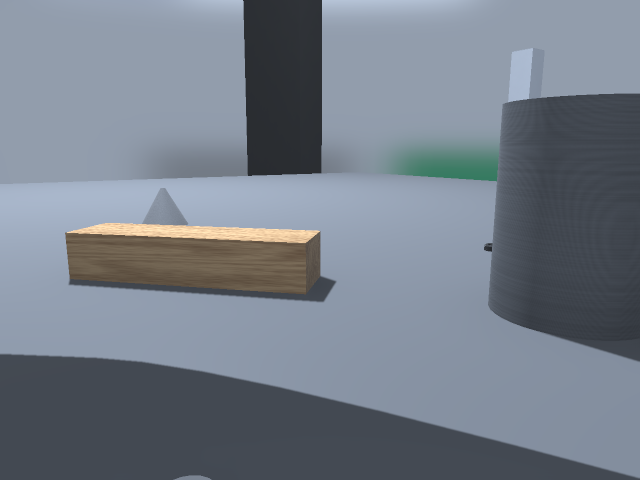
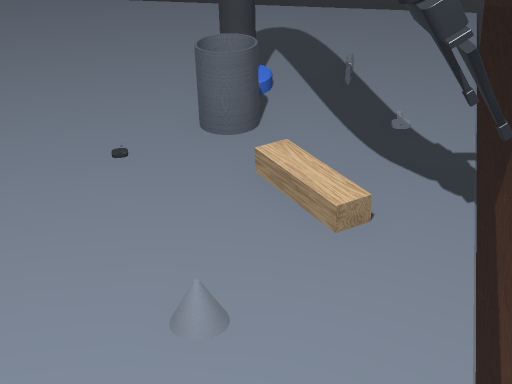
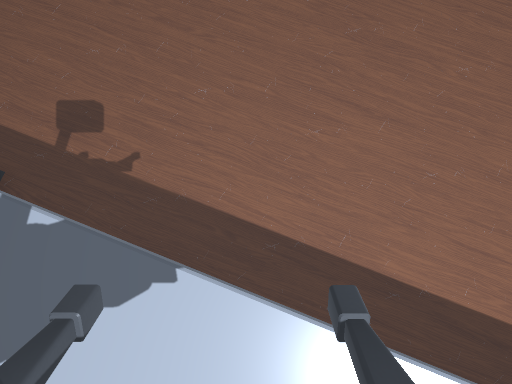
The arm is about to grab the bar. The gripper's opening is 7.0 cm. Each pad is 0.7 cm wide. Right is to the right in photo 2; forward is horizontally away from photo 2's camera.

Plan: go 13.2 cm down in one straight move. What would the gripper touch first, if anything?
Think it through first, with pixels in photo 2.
Path of the gripper's tip: [490, 119] to [475, 243]
Height above the table: 10.4 cm to -2.7 cm
After 10.3 cm, a finger hits the table at [489, 239].
Answer: The table
